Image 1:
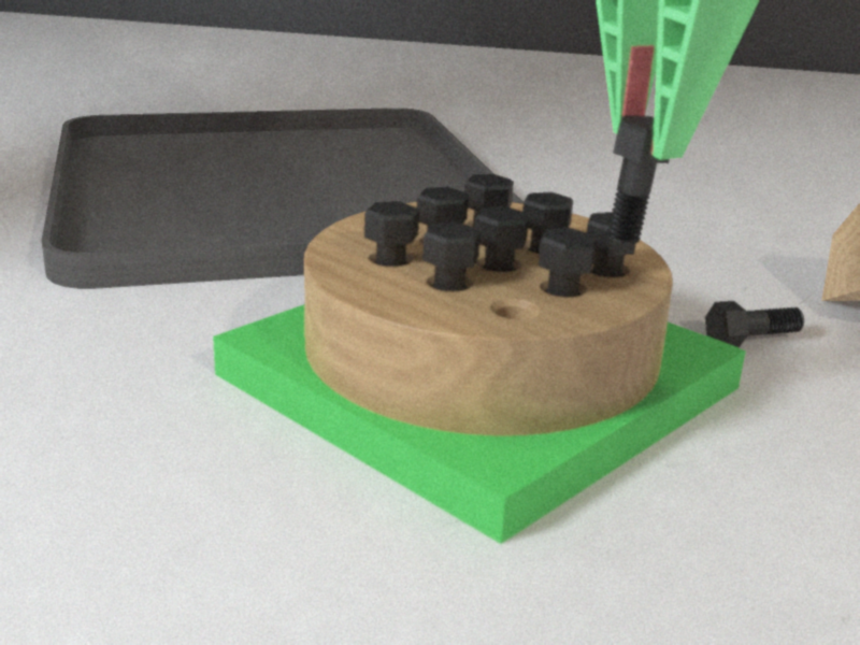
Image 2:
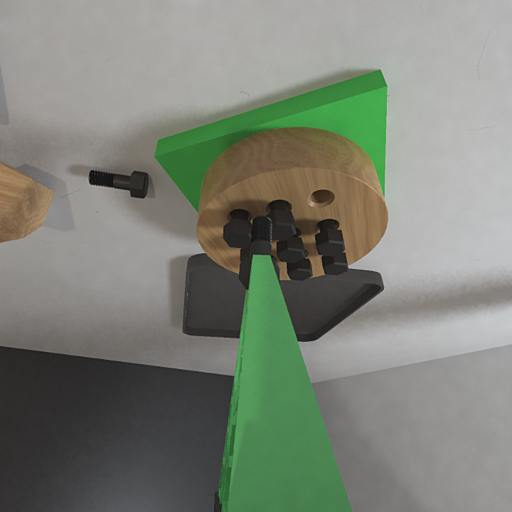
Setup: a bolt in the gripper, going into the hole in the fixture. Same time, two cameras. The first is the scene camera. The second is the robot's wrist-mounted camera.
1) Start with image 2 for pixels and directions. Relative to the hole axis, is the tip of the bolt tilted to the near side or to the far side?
far side
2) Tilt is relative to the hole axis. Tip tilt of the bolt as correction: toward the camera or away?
As correction, the tip should be tilted 4° toward the camera.
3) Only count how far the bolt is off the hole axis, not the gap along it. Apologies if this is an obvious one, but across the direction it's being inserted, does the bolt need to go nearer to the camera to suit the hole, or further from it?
further
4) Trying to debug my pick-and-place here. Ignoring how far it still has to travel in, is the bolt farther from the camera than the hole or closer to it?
Closer
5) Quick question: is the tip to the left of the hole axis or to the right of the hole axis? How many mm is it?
left, 24.6 mm
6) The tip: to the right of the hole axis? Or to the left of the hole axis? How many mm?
left, 24.6 mm
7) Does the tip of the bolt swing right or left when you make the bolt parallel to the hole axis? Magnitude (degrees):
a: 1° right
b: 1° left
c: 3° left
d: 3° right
c
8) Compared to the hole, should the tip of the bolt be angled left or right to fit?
Left.
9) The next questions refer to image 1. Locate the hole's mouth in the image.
(514, 309)
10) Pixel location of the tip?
(623, 238)
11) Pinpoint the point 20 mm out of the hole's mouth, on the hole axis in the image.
(521, 228)
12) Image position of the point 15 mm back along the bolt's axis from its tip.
(636, 177)
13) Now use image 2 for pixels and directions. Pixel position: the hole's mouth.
(320, 198)
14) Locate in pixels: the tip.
(262, 221)
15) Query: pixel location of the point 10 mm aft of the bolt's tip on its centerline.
(261, 242)
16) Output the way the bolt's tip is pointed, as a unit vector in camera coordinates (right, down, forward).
[0.05, -0.82, 0.57]
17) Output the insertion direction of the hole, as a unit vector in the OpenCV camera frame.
[-0.01, -0.85, 0.52]
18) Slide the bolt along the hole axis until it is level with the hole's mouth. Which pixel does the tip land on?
(261, 192)
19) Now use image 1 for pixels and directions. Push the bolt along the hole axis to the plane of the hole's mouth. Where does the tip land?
(615, 299)
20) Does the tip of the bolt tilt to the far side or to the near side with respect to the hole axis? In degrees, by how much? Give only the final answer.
far side, 1°
